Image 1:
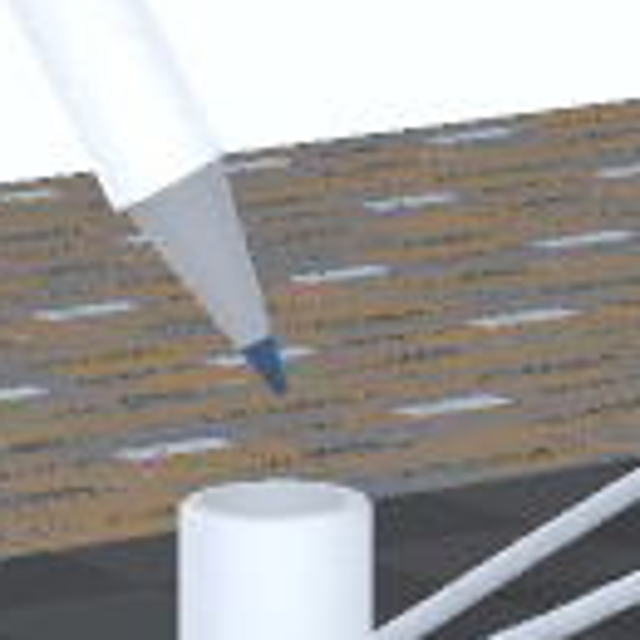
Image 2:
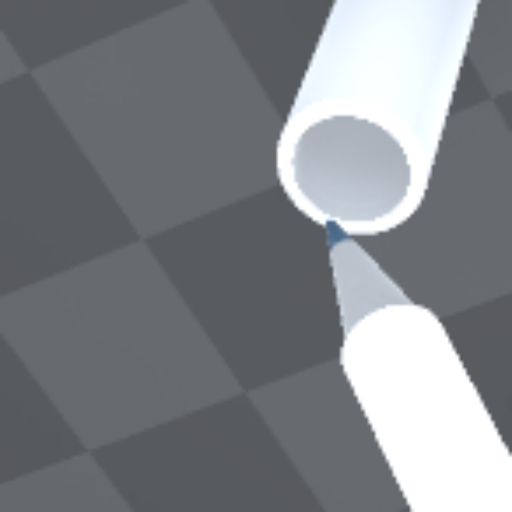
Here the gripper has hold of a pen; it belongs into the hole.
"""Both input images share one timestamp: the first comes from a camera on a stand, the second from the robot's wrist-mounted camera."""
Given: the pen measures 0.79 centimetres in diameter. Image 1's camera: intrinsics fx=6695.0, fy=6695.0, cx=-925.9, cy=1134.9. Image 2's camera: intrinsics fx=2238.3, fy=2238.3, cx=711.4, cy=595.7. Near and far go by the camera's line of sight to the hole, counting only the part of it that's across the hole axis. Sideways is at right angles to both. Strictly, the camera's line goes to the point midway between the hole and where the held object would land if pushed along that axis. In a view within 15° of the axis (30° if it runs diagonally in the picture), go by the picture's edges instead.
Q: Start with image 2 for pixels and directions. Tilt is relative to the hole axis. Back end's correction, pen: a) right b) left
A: b

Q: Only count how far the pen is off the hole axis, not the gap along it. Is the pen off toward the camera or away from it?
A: away

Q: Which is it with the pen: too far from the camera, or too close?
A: Too far from the camera, 1.3 mm.
